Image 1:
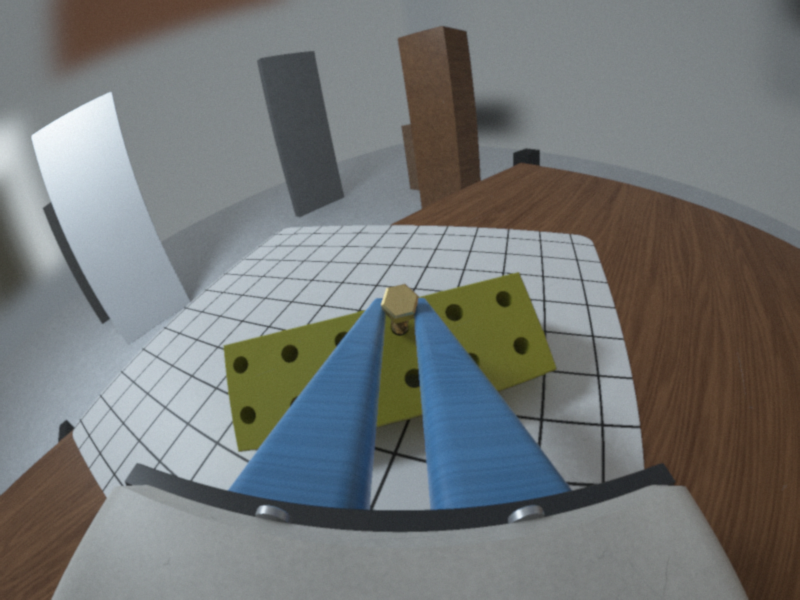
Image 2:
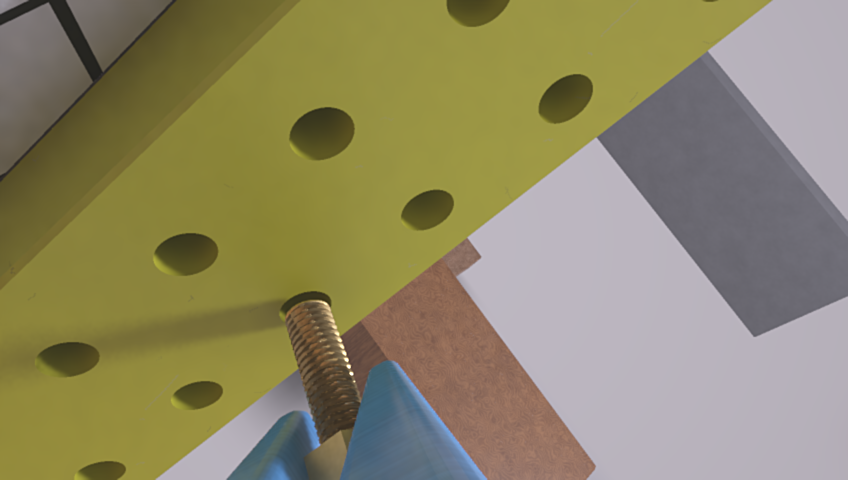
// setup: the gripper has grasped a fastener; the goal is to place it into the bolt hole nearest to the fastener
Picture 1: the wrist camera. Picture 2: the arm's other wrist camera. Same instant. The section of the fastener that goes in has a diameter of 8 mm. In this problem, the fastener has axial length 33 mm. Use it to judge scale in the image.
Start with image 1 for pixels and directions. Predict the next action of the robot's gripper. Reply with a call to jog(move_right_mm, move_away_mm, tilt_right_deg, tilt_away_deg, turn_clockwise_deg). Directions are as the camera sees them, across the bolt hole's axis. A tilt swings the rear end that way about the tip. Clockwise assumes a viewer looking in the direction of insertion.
jog(0.0, -0.1, 0, 0, 0)

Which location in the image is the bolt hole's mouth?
(399, 326)

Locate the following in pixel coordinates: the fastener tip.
(399, 325)

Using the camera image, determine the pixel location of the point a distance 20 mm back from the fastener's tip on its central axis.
(400, 311)

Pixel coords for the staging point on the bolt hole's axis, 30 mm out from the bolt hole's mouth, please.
(399, 303)

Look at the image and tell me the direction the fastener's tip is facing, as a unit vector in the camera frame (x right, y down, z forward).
[0.00, 0.37, 0.93]

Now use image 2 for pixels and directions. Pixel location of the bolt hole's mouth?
(305, 308)

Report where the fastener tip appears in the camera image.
(307, 314)

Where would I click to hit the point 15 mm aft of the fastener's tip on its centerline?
(330, 389)

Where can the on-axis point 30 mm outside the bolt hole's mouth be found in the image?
(356, 470)

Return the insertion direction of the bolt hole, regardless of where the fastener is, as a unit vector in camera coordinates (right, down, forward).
[-0.34, -0.71, 0.62]

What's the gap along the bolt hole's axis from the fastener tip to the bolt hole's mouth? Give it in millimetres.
1.1 mm

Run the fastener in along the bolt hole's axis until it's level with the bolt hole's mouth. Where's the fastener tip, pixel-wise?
(305, 308)

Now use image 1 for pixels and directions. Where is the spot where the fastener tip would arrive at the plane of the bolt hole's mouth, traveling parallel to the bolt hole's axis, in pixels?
(399, 326)
